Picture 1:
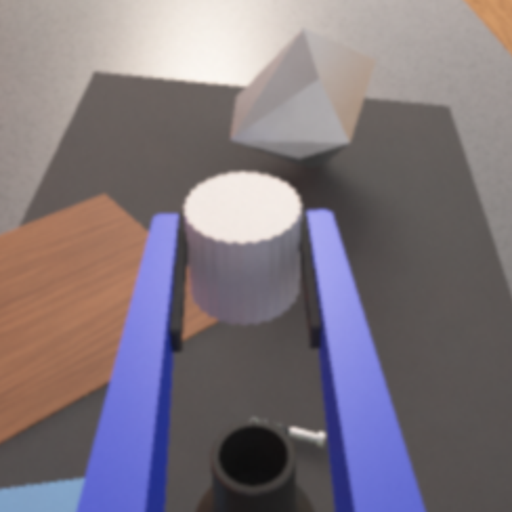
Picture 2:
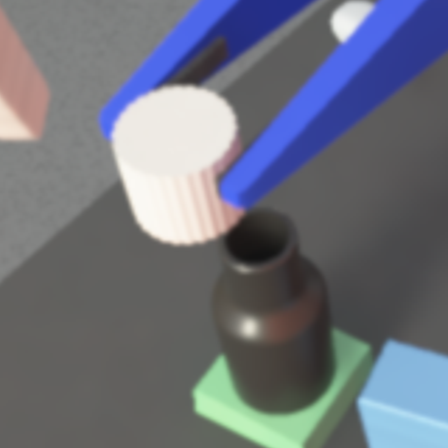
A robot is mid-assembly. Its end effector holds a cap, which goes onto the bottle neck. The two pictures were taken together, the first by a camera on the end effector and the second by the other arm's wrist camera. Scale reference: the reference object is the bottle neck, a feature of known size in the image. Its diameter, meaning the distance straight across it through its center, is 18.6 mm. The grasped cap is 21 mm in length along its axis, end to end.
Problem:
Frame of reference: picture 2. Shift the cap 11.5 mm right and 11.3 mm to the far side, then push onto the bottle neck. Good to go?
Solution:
Yes. It's already straight, so go ahead.
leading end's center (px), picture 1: (244, 285)
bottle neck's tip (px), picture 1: (253, 454)
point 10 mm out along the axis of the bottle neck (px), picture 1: (252, 424)
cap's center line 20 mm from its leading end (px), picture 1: (242, 209)
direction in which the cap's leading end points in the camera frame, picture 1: [0.01, 0.86, 0.52]
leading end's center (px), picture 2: (192, 197)
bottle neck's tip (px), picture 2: (257, 237)
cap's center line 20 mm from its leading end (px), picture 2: (175, 133)
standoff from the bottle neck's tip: 33.9 mm
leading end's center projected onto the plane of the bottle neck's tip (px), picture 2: (216, 288)
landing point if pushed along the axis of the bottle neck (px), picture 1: (247, 394)
